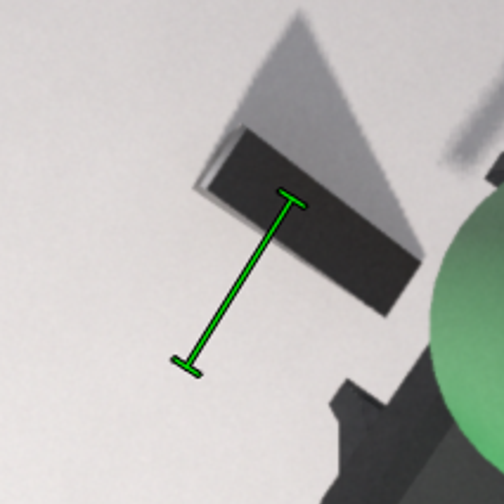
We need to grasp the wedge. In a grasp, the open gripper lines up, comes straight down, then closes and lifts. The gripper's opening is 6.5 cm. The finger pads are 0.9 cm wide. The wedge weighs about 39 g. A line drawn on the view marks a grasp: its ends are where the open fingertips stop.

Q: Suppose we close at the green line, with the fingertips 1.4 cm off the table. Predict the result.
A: A finger hits the wedge on the way in.
